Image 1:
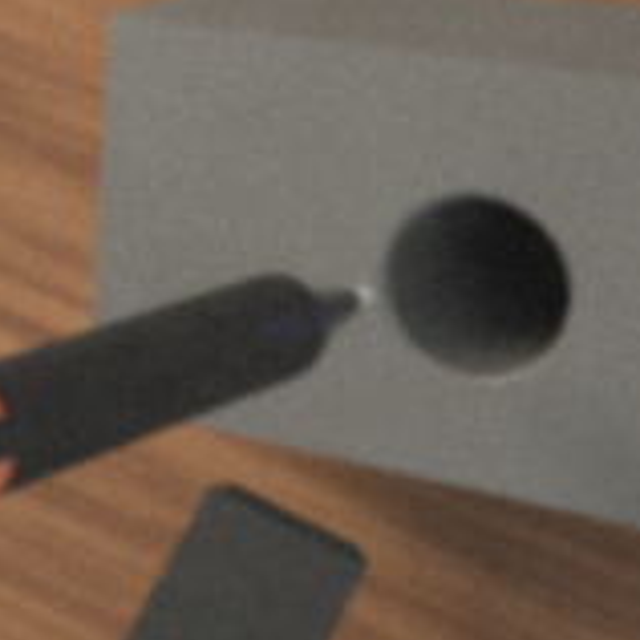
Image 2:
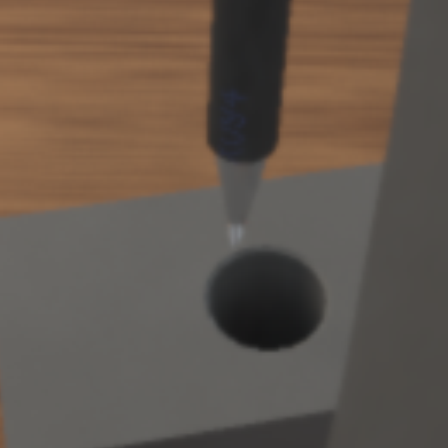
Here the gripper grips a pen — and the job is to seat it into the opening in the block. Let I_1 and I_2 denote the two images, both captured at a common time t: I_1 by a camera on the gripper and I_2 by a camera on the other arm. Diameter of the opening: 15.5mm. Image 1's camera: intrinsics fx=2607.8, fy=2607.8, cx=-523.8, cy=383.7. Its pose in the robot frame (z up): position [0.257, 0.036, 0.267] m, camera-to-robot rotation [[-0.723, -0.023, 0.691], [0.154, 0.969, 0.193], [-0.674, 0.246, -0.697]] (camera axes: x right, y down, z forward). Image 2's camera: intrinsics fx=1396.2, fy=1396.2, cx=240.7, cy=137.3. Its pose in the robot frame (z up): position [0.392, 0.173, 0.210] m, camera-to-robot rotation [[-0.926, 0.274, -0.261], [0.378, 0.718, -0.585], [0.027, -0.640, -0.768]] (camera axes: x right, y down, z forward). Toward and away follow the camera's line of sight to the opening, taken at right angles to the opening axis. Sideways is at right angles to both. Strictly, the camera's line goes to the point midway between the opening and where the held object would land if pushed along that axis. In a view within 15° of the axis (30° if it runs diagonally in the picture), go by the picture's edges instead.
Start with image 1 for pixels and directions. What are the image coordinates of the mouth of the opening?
[474, 289]
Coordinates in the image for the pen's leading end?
[367, 293]
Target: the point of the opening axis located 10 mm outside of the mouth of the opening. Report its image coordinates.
[424, 316]
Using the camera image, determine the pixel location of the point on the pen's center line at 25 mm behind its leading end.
[238, 340]
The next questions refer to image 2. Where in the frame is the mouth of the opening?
[267, 297]
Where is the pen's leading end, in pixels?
[235, 243]
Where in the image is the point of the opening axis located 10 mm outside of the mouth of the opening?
[271, 253]
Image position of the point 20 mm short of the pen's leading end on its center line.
[243, 128]
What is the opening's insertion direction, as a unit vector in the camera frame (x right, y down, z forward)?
[-0.03, 0.64, 0.77]
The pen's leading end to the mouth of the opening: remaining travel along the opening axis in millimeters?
11.3 mm
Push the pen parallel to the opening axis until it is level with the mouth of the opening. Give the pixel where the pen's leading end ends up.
[233, 293]
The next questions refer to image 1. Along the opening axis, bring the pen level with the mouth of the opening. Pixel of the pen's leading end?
[425, 263]
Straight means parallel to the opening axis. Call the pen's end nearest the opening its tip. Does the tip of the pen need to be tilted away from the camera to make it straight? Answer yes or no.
no
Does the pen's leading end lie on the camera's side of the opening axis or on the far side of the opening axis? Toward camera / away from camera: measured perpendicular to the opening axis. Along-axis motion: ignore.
far side
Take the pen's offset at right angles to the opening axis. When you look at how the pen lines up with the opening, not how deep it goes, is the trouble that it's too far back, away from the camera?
Yes
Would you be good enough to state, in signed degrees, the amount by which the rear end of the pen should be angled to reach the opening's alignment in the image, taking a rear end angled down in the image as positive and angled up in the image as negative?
+3°
